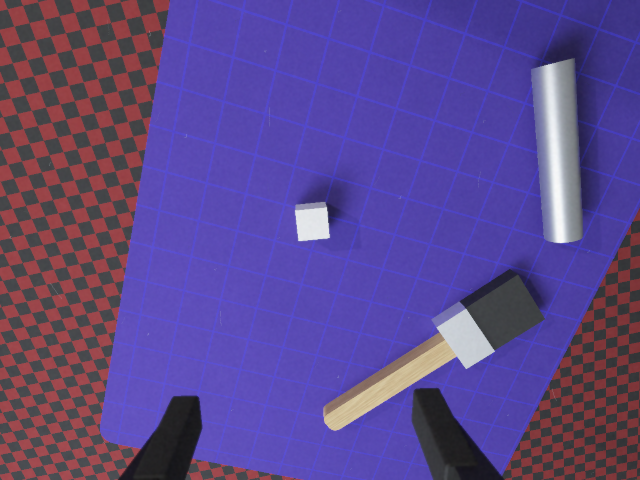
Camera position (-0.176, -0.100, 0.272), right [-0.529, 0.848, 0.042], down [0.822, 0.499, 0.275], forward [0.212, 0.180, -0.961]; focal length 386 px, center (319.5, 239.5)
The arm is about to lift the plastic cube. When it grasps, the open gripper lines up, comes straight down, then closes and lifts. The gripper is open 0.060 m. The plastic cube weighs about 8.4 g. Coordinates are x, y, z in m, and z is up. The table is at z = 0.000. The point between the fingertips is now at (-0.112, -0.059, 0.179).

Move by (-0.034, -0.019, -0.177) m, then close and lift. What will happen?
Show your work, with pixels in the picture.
Open fingertips: (263, 185) and (349, 184)
Their height above the table: 0.002 m
Way in: clear.
Between the pads: nothing. They close 0.008 m to the side of it.
Answer: The fingers miss it, and close on air.
